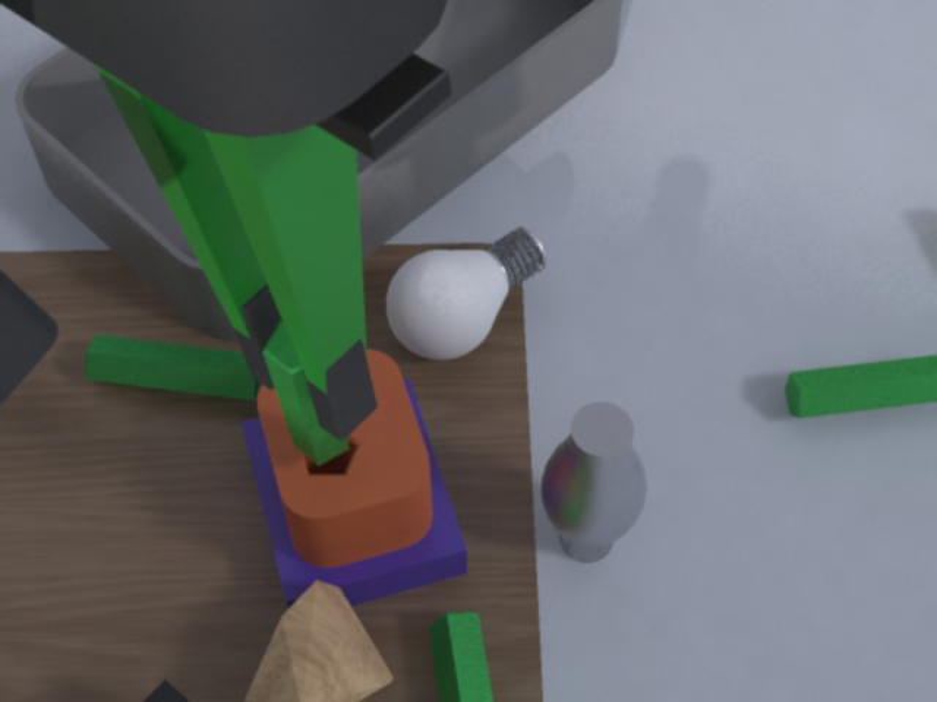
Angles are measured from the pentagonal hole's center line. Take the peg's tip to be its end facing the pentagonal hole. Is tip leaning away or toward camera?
away
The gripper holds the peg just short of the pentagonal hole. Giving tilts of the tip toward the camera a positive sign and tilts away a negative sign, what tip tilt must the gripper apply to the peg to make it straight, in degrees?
+5°
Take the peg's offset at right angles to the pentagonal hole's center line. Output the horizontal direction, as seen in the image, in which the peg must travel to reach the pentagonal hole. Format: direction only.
right
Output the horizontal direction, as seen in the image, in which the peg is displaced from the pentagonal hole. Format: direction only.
left
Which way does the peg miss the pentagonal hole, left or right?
left
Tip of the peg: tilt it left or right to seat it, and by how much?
Left by 2°
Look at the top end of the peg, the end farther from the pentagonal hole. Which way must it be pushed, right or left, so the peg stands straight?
Right
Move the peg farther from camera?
Yes
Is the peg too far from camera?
No
